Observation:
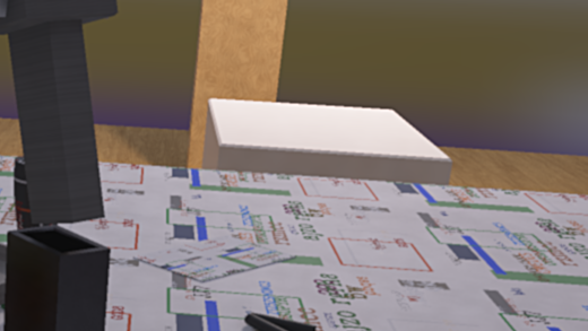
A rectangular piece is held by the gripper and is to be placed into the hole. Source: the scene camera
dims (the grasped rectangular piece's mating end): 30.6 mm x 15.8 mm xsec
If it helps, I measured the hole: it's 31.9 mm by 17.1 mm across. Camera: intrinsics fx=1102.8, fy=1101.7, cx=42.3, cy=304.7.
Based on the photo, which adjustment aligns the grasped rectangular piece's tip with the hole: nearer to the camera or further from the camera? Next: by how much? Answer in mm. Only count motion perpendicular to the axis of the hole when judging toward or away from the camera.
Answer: 2.5 mm further

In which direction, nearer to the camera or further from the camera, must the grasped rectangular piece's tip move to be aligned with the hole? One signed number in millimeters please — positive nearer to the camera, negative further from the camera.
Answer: -2.5

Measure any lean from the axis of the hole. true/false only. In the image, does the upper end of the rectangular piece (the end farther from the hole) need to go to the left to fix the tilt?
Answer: false

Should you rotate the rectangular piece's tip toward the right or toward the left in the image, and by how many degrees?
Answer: Toward the left, 10.2°
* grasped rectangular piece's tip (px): [67, 220]
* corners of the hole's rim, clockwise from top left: [20, 232], [53, 227], [97, 247], [62, 252]
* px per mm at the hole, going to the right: 2.4

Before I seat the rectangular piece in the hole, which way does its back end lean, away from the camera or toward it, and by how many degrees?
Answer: Away from the camera, by 10.6 degrees.

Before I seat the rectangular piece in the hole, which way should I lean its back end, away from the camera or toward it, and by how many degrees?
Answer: Toward the camera, by 10.6 degrees.

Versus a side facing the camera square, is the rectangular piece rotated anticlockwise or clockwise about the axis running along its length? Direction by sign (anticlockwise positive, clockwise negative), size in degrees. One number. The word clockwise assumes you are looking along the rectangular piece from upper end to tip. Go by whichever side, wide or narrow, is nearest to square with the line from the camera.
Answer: 33.6
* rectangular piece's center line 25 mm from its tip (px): [60, 159]
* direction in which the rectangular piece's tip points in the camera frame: [0.13, 0.98, 0.15]

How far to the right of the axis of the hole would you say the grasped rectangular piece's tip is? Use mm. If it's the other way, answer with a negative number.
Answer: 3.7

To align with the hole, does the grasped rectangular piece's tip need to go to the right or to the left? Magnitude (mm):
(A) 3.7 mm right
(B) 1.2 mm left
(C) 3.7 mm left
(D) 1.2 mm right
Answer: C
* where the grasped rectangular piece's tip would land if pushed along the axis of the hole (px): [66, 241]
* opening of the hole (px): [57, 239]
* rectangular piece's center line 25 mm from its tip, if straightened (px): [71, 160]
